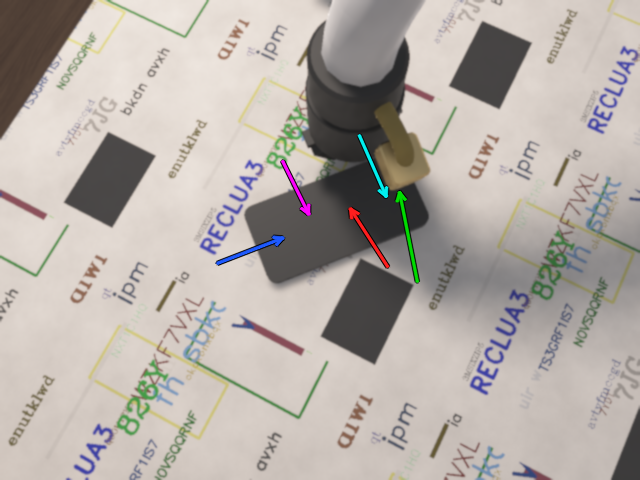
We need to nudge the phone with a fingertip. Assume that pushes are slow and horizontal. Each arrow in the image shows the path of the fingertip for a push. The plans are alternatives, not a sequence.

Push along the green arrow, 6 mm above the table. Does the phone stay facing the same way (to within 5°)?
No

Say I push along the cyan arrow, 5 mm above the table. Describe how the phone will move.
It slides, and turns clockwise by about 25° (seen from above).

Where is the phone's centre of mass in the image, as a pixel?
(336, 216)
